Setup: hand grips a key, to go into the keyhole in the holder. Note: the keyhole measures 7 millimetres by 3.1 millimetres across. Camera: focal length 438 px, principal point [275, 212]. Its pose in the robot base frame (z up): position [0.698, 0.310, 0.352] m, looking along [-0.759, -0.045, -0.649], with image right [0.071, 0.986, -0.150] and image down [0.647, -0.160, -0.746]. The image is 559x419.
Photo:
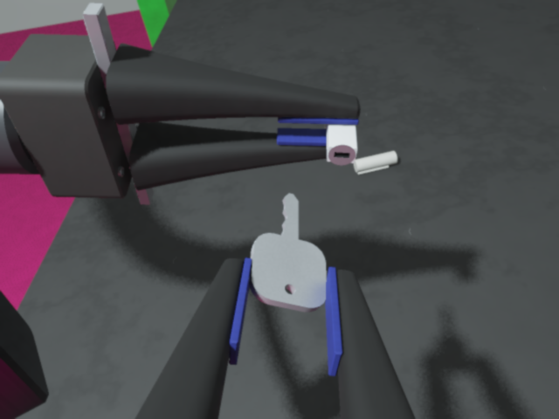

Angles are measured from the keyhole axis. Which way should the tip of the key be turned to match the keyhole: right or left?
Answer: Right
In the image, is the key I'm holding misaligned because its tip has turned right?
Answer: No
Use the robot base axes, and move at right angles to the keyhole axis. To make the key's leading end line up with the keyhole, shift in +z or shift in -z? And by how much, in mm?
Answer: -z, 3 mm
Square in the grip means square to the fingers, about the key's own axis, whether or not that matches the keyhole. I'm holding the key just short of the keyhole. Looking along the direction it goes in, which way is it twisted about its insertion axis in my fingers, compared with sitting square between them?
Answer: Clockwise
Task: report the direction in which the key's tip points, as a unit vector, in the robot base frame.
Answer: [-0.98, 0.13, 0.13]
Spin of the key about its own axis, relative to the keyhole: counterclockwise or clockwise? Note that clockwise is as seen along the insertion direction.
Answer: Clockwise
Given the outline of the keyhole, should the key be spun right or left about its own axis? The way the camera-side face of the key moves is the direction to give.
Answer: Left
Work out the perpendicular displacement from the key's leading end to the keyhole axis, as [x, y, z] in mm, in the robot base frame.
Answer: [3.3, 21.5, -2.6]
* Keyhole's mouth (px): [341, 155]
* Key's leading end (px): [290, 195]
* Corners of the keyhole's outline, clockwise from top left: [334, 151], [350, 152], [349, 158], [333, 157]
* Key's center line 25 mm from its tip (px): [289, 243]
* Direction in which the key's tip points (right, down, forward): [0.04, -0.75, 0.66]
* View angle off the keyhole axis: 41.3 degrees
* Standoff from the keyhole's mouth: 26 mm
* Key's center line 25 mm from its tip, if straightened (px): [286, 243]
